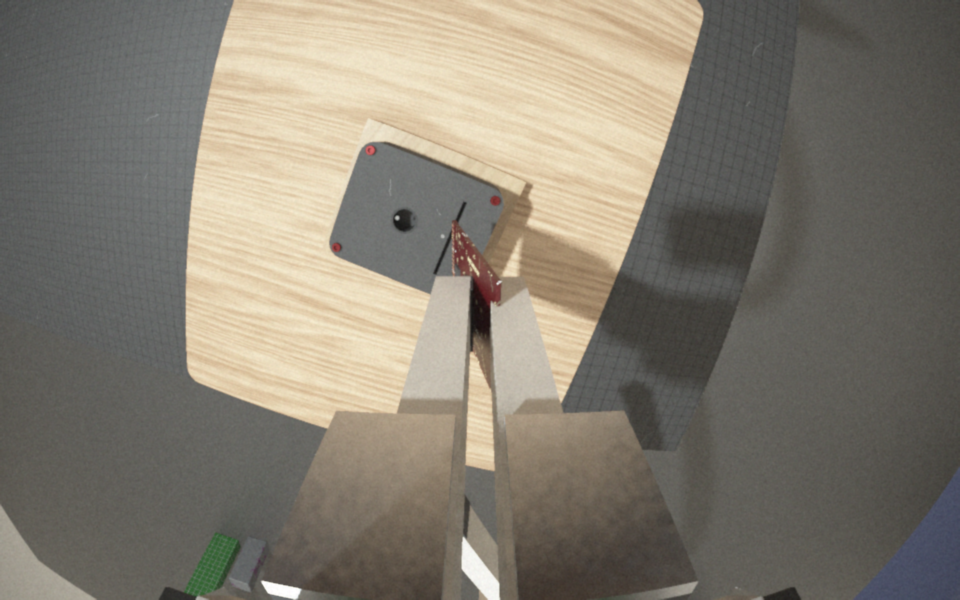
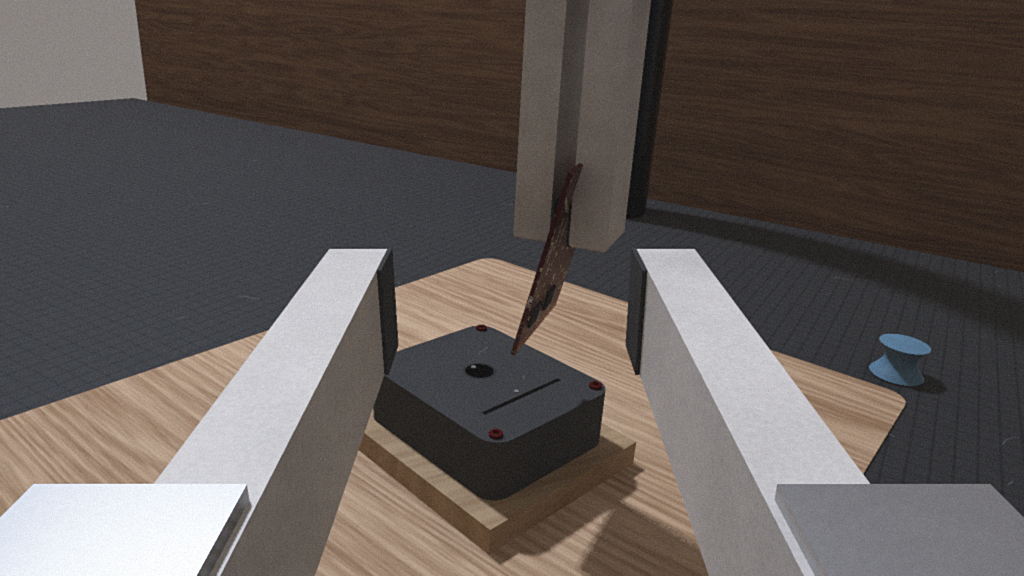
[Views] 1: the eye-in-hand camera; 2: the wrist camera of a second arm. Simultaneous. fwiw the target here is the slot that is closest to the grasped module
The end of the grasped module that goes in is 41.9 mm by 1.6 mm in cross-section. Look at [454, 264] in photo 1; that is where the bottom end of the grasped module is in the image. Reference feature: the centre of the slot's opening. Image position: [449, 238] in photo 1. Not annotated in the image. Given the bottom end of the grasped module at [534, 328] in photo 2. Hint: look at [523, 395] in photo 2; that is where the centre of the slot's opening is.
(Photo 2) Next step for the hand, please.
Swing the grasped module's rear end 12 degrees left and 9 degrees farther from the camera, pivoting on its leading end. Twist it 23 degrees clockwise, as seen from its rear end. Move the grasped module 2.3 mm left and 5.8 mm farther from the camera. Then slide it straight in.
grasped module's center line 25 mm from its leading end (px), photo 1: [466, 286]
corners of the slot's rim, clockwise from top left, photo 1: [463, 201], [467, 202], [436, 275], [432, 273]
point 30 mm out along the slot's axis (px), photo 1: [445, 253]
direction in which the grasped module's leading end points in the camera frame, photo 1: [-0.24, -0.42, 0.87]
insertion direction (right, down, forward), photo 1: [0.00, -0.36, 0.93]
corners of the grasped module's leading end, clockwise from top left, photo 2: [551, 304], [555, 305], [514, 355], [510, 353]
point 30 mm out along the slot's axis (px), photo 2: [528, 326]
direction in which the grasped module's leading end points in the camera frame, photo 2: [-0.25, 0.82, 0.51]
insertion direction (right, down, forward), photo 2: [-0.06, 0.93, 0.37]
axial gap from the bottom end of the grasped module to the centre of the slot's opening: 32.1 mm
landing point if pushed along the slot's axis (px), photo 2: [528, 403]
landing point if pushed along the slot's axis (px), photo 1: [457, 247]
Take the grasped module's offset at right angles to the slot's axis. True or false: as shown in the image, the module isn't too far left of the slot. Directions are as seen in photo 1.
True
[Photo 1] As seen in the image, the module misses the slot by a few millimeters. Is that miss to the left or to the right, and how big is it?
To the right, 4.1 mm
